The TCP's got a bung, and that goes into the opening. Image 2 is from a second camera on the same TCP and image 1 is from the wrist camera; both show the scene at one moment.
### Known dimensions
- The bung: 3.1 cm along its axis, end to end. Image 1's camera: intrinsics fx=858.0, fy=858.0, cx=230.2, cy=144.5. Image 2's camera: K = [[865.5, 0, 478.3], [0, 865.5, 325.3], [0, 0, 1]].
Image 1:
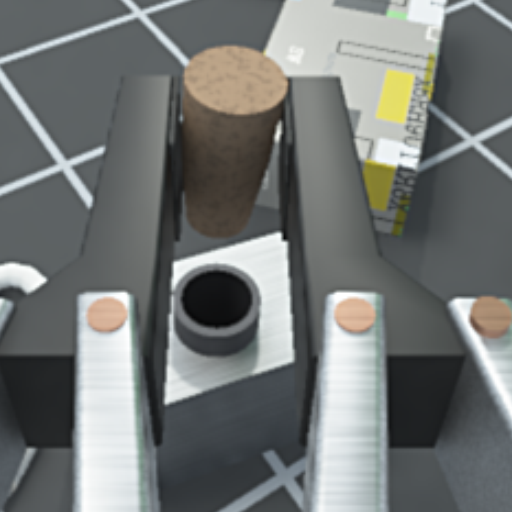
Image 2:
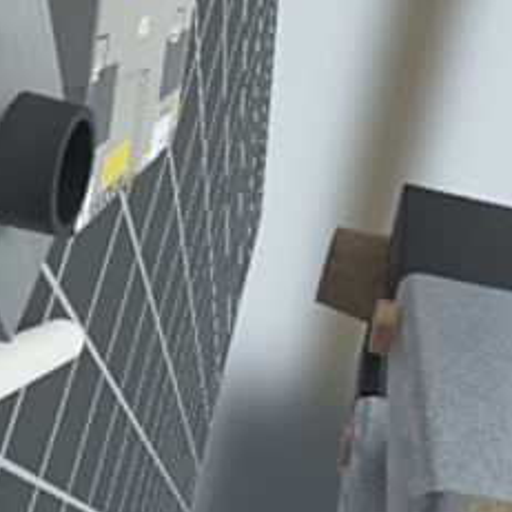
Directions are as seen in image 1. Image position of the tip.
[217, 213]
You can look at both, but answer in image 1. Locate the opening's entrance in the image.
[216, 298]
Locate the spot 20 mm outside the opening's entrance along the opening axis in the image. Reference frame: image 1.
[218, 236]
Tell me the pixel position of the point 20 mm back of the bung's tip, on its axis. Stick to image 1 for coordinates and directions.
[228, 130]
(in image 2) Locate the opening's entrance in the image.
[75, 172]
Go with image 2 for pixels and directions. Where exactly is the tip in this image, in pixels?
[326, 263]
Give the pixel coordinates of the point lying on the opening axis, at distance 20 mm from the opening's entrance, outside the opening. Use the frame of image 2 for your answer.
[221, 207]
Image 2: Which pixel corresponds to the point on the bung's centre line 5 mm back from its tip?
[360, 274]
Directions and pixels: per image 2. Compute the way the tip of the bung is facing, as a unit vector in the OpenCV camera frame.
[-0.93, -0.27, -0.24]
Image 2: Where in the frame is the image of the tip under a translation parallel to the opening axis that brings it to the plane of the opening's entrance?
[54, 201]
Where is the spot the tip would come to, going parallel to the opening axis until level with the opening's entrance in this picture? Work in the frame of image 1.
[214, 332]
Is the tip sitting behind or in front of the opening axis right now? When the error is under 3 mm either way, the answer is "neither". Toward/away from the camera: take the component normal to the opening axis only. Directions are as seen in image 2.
In front
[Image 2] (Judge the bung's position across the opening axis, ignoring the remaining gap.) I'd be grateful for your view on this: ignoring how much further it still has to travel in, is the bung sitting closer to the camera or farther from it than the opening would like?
closer
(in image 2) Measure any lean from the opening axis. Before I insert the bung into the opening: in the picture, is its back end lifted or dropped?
Dropped
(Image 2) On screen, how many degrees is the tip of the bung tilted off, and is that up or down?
4°, up
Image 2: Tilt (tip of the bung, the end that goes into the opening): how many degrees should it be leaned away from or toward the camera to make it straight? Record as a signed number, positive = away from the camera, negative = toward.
2°
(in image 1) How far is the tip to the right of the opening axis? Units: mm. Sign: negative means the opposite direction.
0
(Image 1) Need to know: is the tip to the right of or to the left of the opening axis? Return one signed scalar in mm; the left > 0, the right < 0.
0
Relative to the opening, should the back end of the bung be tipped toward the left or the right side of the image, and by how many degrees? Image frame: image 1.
Toward the left side, 4 degrees
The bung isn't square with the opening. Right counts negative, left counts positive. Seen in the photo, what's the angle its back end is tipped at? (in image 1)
-4°
